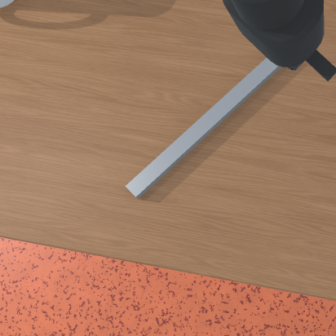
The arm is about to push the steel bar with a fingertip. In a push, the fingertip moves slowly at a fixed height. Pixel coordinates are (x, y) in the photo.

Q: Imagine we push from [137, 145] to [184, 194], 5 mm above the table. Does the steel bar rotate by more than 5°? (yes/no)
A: yes
